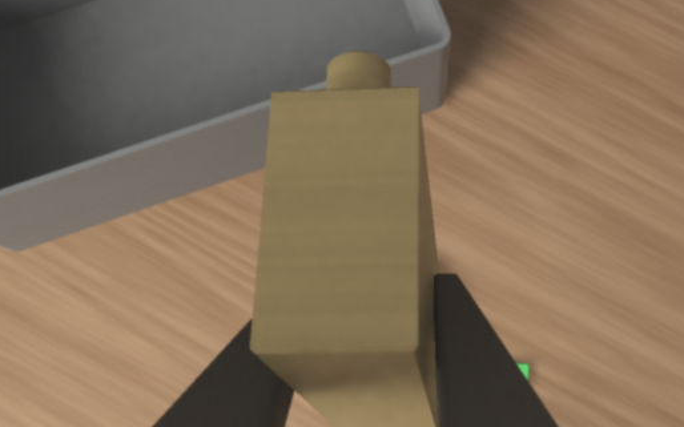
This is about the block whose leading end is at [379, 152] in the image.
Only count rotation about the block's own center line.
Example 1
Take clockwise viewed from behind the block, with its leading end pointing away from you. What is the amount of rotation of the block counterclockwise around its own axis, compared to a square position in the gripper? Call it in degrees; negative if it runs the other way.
4
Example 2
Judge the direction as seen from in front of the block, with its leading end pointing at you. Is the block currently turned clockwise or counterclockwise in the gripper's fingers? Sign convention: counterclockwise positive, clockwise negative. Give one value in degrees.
-4
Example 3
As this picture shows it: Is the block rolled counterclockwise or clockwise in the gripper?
counterclockwise
